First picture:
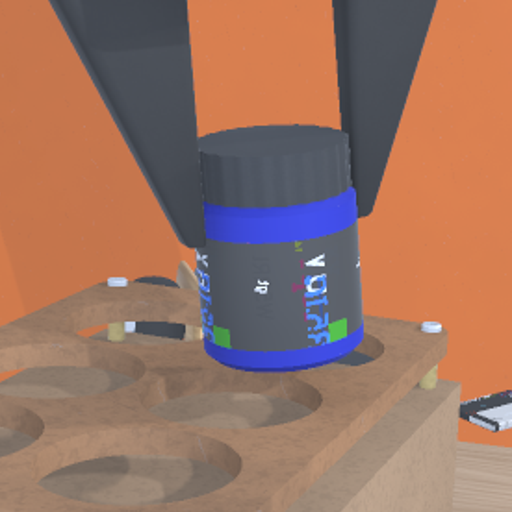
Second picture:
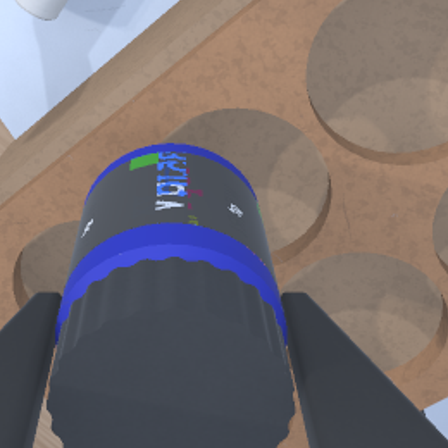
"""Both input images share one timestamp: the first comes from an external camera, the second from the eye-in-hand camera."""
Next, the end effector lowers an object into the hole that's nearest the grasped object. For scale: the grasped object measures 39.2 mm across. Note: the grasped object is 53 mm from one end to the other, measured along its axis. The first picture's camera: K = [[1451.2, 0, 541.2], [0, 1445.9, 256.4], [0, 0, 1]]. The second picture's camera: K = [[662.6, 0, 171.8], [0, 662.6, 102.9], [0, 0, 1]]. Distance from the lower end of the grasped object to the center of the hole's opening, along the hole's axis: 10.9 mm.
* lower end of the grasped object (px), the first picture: (285, 347)
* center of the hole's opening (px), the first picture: (232, 397)
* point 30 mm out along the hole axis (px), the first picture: (236, 278)
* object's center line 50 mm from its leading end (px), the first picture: (270, 151)
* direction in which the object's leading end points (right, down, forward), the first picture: [0.02, 0.96, 0.29]
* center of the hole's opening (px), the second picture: (236, 194)
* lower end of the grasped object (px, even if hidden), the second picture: (171, 218)
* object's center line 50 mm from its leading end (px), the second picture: (171, 394)
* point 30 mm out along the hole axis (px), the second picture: (233, 270)
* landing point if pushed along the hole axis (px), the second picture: (176, 194)
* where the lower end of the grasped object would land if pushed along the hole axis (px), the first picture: (283, 388)
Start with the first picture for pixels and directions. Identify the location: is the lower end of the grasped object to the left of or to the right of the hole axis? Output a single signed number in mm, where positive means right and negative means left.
+12.4
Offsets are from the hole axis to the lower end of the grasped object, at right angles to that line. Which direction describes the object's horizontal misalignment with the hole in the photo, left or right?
Right
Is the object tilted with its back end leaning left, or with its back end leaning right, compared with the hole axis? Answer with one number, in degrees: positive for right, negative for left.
-6
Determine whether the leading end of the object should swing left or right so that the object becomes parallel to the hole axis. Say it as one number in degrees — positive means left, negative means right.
+6
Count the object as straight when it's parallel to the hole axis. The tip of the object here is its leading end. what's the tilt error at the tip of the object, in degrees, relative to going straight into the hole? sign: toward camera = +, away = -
-2°
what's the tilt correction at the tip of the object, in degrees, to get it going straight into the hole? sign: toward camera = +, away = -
+2°
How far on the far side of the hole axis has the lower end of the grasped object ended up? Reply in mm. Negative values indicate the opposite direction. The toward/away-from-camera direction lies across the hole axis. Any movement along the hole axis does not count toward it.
+7.1
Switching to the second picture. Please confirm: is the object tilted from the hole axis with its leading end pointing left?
yes
